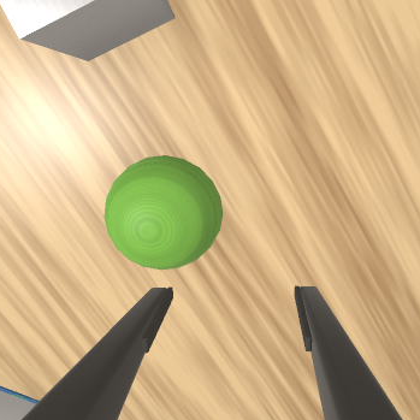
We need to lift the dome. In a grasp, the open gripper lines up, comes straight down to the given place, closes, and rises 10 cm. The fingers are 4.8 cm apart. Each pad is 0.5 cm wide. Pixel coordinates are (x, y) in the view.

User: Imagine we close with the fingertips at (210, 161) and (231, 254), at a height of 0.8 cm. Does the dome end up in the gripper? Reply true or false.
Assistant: false
